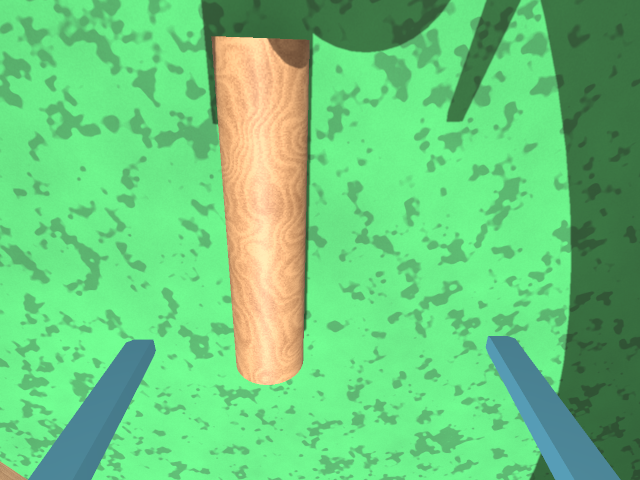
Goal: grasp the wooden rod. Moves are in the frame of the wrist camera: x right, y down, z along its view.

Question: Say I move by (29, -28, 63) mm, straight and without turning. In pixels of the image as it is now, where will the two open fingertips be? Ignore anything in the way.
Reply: (283, 241) and (495, 238)

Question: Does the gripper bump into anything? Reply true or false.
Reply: true

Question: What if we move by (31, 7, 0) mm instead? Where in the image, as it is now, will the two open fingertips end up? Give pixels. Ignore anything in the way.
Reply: (267, 372) and (600, 369)

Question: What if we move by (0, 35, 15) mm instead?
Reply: (174, 445) and (466, 442)

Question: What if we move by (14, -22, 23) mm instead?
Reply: (226, 260) and (501, 257)

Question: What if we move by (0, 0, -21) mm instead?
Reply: (114, 370) and (526, 365)

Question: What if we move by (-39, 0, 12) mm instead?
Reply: (41, 334) and (341, 331)

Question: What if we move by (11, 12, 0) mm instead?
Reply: (196, 389) and (528, 385)

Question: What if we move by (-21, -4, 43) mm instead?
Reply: (145, 305) and (384, 303)
